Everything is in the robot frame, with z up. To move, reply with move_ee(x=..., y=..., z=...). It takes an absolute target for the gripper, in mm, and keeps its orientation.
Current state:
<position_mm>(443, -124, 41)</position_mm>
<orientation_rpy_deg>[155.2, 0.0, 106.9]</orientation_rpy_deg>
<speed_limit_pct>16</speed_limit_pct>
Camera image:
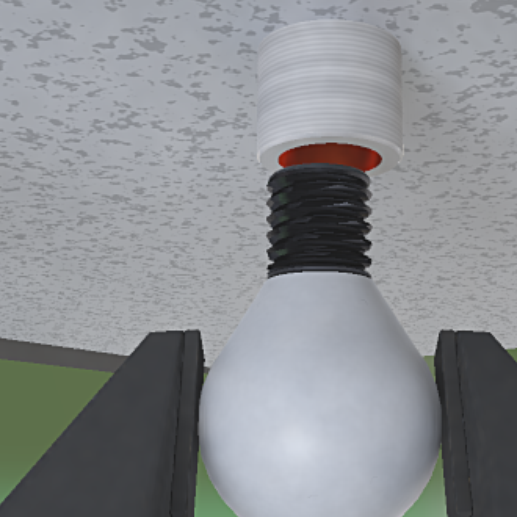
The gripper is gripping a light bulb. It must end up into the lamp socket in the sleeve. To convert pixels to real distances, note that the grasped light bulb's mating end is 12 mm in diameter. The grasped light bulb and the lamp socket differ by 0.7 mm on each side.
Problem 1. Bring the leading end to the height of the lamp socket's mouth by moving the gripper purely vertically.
move_ee(x=443, y=-124, z=34)
